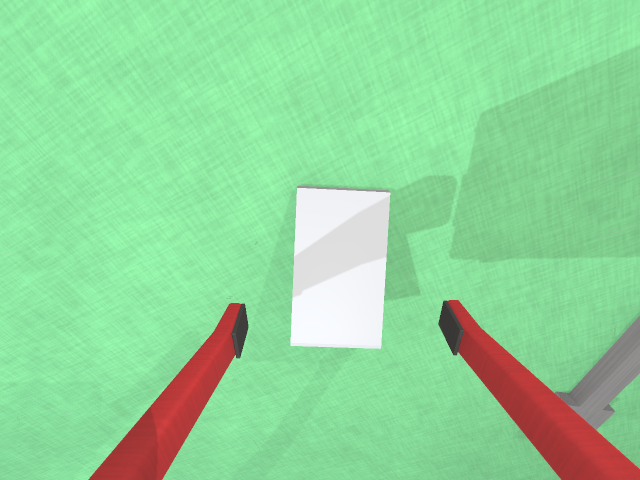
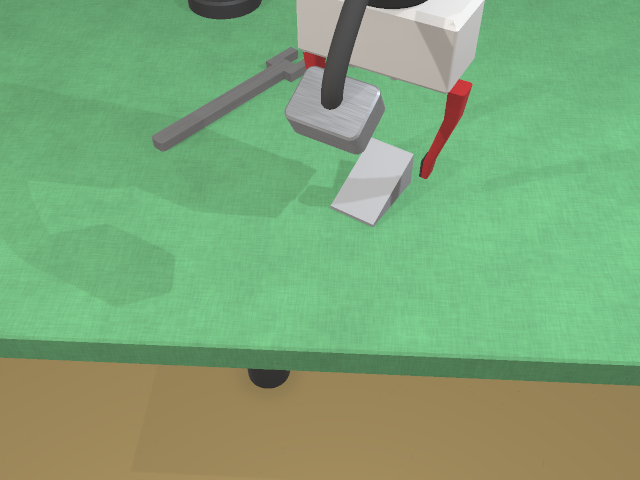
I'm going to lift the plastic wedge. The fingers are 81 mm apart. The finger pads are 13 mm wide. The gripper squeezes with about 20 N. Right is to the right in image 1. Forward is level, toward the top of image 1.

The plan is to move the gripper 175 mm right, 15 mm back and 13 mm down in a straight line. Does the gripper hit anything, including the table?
No.
